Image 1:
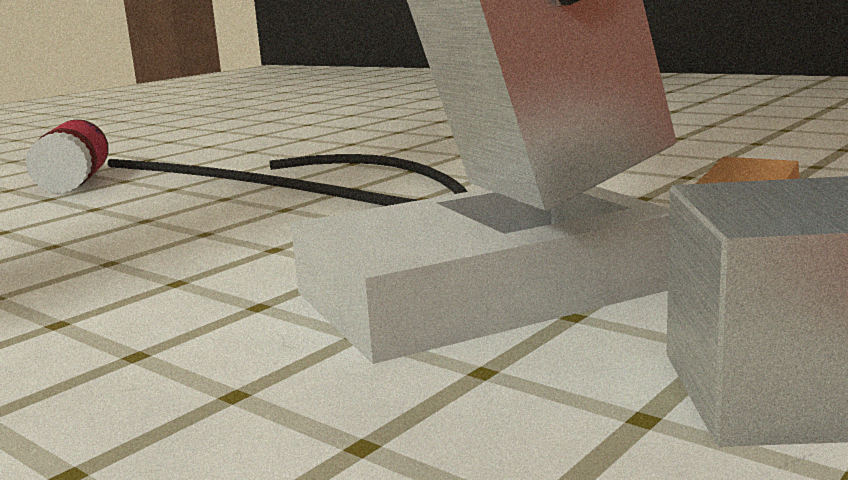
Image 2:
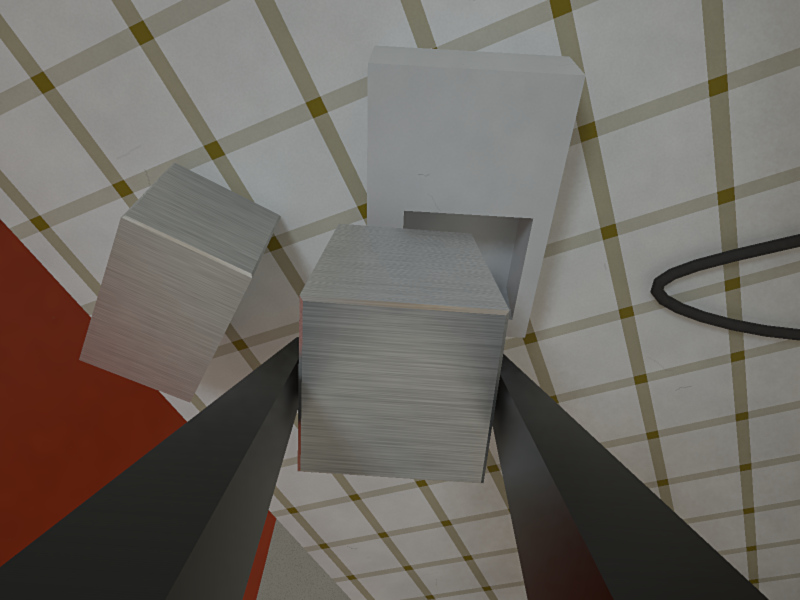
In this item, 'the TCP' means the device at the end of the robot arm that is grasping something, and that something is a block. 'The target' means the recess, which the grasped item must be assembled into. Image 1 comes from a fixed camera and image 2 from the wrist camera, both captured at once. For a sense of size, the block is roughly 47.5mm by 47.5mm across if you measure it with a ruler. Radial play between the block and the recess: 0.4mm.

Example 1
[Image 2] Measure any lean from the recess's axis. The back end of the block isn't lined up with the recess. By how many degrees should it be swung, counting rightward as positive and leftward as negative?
-3°

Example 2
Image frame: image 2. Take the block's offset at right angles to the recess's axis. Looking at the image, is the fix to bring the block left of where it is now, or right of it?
The fix is to bring it right.

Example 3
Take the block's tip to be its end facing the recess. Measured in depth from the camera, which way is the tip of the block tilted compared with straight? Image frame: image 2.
Away from the camera

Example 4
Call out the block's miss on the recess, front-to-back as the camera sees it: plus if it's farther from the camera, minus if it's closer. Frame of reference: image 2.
-2 mm

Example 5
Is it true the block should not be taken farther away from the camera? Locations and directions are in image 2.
No

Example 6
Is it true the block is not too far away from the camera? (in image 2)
Yes
